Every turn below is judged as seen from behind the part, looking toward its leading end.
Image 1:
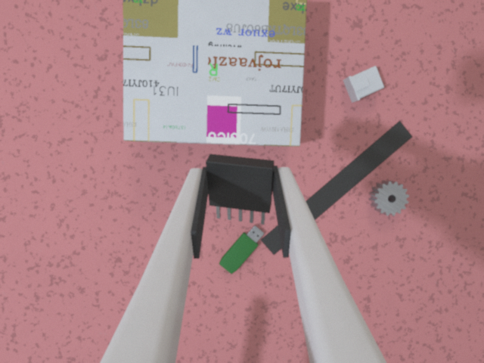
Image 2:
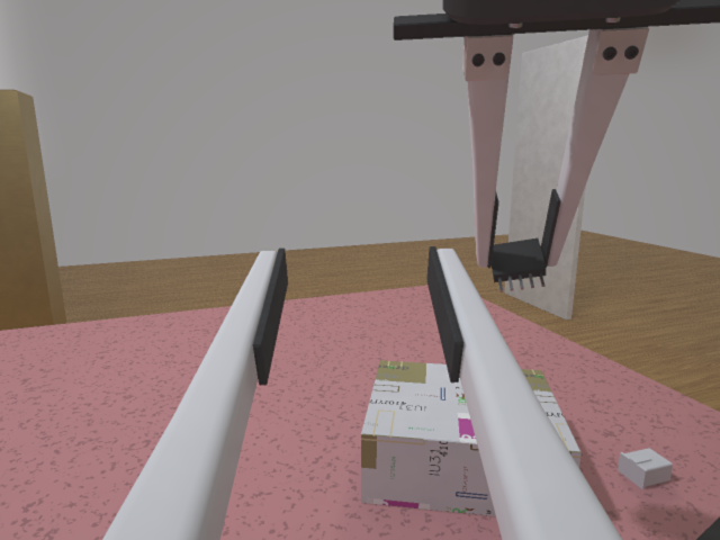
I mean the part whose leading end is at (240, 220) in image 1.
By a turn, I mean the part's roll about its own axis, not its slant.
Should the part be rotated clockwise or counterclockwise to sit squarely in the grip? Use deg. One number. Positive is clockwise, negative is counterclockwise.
-12
